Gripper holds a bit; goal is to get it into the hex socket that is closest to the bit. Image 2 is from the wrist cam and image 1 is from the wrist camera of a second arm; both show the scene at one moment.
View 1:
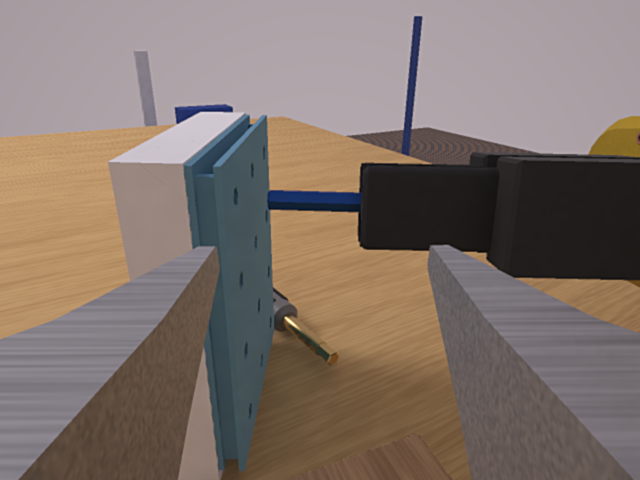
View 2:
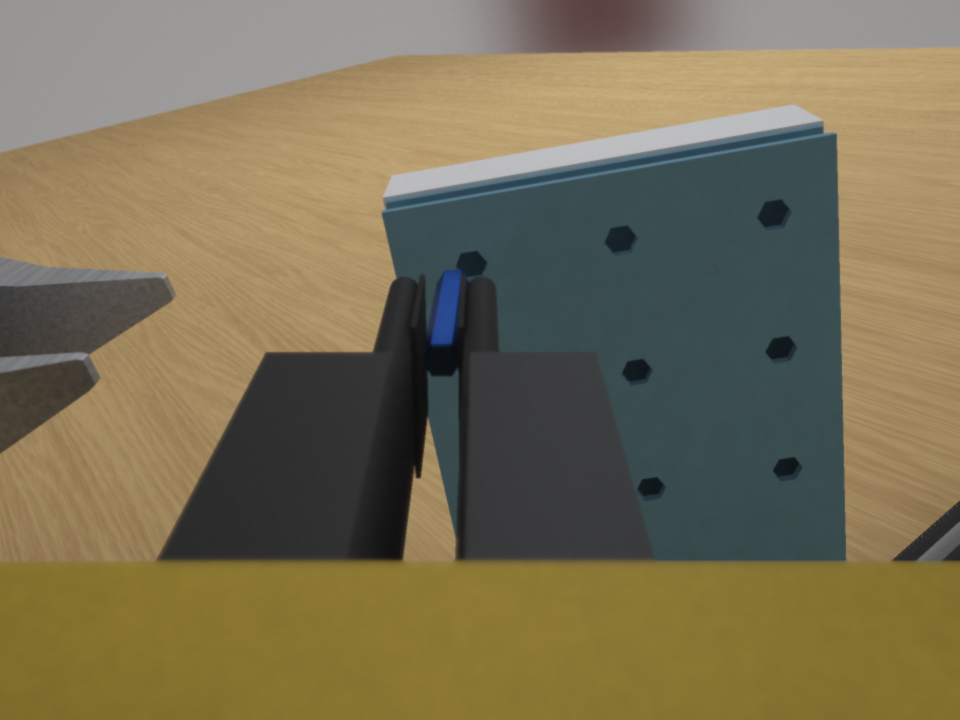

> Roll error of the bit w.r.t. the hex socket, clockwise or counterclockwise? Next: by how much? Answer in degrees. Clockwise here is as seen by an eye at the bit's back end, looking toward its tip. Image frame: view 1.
Clockwise, 10 degrees
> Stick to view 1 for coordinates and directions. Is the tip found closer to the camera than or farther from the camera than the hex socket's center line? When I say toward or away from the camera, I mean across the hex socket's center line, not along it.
Closer
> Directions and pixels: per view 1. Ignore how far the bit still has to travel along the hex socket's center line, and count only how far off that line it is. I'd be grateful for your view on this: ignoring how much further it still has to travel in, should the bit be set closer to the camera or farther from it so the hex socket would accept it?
farther
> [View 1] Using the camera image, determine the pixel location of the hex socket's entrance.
(235, 197)
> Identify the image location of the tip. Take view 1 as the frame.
(268, 199)
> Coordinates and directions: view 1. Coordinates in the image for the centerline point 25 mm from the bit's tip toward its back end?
(353, 202)
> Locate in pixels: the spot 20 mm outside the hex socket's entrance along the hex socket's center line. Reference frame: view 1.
(302, 198)
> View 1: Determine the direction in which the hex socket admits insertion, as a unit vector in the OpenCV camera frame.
[-1.00, -0.03, 0.02]
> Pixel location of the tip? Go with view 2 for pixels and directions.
(453, 283)
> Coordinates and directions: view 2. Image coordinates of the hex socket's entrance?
(471, 265)
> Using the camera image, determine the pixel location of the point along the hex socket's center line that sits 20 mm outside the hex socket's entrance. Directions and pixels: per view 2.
(469, 301)
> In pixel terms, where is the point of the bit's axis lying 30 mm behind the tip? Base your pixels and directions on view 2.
(443, 347)
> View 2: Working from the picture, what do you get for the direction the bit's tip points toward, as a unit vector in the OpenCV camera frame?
[0.03, -0.41, 0.91]
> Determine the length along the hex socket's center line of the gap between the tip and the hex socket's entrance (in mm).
10.4 mm
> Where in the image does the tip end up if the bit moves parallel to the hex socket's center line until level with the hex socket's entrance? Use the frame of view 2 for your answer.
(455, 265)
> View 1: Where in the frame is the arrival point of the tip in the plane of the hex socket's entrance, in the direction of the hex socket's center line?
(233, 198)
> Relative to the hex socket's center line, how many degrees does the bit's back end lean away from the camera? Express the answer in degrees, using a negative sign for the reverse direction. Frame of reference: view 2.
0
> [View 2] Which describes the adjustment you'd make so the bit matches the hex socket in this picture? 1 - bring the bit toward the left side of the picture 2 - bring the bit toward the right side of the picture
2
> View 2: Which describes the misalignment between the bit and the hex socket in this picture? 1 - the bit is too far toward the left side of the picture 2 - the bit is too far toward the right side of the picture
1
